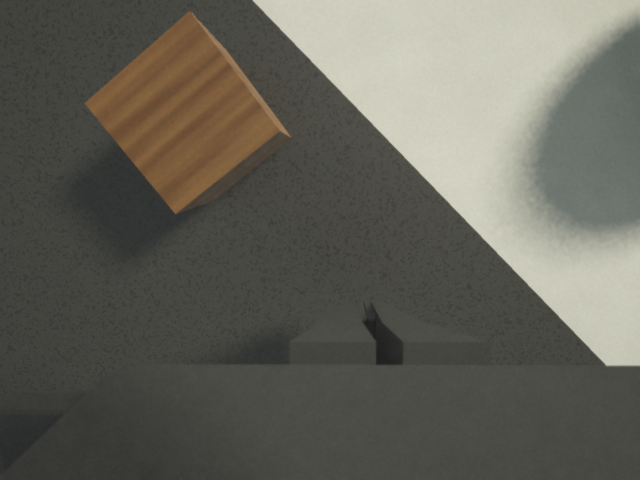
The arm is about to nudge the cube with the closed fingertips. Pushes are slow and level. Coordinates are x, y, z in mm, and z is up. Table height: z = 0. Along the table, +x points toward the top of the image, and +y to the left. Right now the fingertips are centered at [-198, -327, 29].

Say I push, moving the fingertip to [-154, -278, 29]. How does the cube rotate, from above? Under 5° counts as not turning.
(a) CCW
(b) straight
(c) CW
c
